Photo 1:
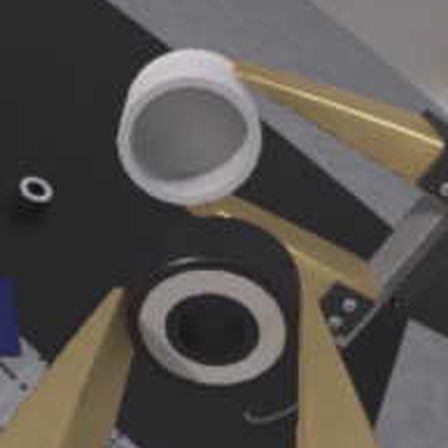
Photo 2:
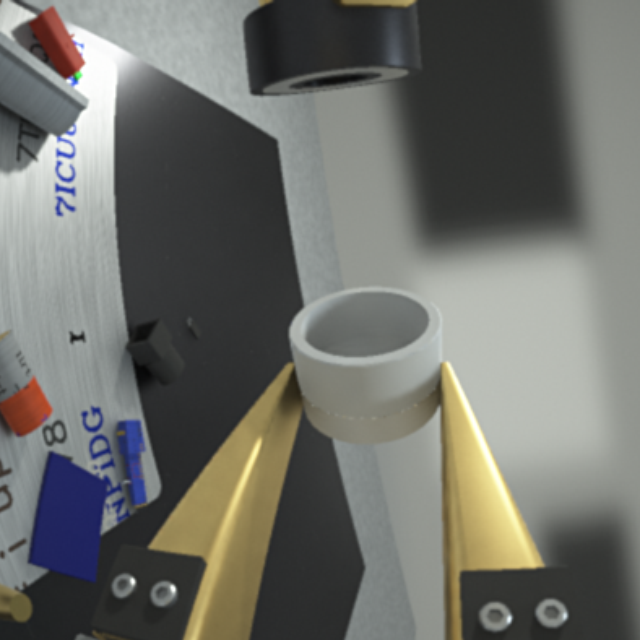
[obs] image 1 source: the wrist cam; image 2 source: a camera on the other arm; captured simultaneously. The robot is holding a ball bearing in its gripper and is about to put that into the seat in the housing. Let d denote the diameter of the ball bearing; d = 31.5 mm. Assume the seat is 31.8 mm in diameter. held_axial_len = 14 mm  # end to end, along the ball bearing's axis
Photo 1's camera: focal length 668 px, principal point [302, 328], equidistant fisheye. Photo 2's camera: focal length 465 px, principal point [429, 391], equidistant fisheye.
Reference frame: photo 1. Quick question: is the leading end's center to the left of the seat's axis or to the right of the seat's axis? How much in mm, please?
Right, 6.1 mm
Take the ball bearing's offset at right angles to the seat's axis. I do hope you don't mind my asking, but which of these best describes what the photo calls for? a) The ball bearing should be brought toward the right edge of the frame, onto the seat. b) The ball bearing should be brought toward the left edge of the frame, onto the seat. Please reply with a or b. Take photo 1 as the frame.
b
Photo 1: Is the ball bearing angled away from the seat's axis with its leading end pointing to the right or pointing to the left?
Right
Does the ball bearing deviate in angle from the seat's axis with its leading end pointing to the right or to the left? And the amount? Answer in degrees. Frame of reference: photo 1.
Right, 8 degrees
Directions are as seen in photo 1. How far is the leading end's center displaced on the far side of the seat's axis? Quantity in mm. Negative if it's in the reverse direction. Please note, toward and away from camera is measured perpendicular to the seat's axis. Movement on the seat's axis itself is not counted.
5.1
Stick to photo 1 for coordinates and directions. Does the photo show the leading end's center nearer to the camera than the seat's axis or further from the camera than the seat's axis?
Further
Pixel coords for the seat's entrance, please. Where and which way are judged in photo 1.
[189, 143]
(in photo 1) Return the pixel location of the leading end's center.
[220, 285]
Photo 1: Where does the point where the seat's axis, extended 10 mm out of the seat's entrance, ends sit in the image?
[189, 159]
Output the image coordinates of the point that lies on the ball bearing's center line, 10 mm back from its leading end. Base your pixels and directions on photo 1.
[214, 317]
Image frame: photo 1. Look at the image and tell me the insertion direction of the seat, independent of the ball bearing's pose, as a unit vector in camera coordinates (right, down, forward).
[-0.14, -0.64, 0.76]
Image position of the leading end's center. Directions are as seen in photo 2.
[335, 80]
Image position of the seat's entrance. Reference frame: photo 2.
[364, 320]
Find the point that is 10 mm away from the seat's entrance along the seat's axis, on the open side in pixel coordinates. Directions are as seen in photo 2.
[361, 284]
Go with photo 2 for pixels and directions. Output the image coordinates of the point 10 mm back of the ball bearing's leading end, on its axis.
[330, 31]
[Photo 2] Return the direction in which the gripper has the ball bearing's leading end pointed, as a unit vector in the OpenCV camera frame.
[0.07, 0.84, 0.53]
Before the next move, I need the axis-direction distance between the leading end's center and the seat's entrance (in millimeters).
57.1 mm
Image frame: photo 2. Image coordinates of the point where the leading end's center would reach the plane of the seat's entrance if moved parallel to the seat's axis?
[355, 337]
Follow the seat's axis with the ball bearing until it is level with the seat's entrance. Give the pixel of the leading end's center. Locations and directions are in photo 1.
[213, 159]
